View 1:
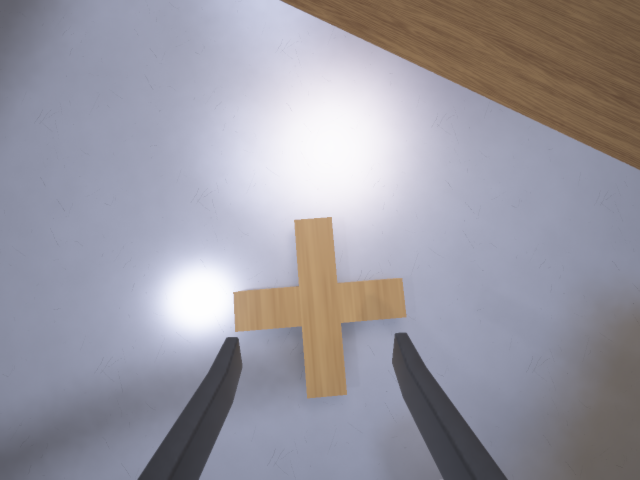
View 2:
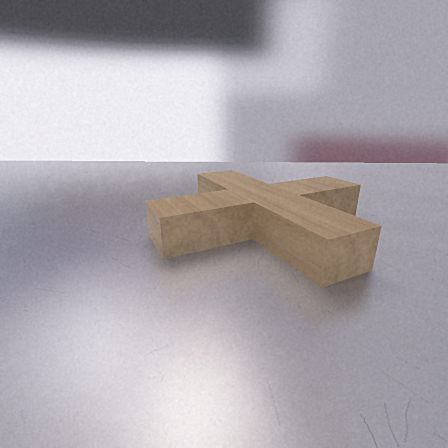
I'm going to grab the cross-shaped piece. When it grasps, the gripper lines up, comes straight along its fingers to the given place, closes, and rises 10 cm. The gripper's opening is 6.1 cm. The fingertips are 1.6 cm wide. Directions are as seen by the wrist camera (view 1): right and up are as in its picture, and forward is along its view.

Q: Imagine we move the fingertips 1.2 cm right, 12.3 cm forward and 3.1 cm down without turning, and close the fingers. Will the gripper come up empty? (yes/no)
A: no

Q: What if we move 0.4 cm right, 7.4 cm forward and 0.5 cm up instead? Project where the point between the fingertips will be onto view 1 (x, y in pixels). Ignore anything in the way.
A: [324, 301]

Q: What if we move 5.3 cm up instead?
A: [317, 218]
